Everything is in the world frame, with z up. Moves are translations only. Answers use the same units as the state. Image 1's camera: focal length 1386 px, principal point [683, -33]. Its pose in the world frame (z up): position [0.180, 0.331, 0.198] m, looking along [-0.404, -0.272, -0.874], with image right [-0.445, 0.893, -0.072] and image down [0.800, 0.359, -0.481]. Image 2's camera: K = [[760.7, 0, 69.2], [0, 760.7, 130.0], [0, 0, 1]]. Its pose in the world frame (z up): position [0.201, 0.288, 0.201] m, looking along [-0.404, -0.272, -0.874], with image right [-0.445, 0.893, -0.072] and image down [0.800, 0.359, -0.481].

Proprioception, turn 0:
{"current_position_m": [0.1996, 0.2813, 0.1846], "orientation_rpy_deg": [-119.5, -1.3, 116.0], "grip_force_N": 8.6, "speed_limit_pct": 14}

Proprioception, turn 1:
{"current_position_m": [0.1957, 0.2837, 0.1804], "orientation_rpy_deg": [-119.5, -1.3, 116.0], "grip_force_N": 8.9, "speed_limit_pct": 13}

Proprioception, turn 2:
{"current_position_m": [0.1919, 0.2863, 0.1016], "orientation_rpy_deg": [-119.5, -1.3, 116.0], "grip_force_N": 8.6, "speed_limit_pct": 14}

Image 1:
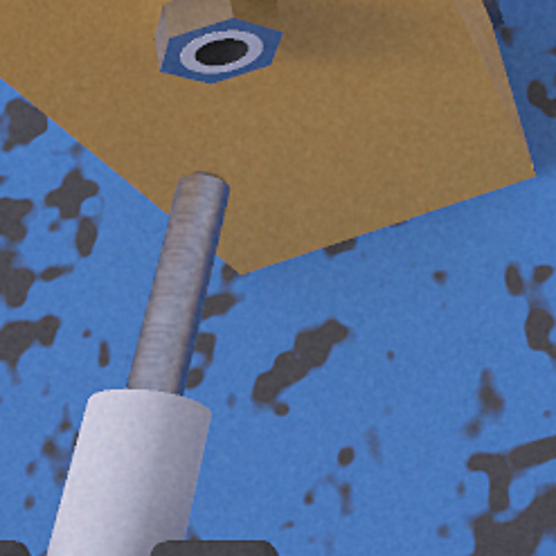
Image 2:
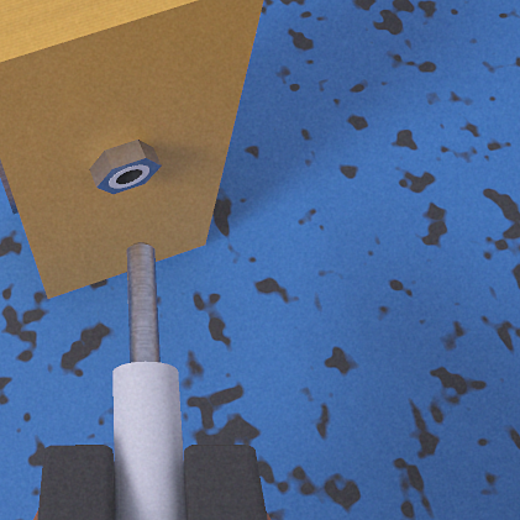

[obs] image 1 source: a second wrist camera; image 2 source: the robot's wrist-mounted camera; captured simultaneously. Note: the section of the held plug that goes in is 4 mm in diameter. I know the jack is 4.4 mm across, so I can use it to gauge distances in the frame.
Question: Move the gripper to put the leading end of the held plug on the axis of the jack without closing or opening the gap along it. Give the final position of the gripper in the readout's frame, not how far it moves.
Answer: [0.1901, 0.2881, 0.1001]

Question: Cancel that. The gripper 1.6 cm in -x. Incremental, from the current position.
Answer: [-0.0160, 0.0000, 0.0000]

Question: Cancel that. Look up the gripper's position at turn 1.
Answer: [0.1957, 0.2837, 0.1804]
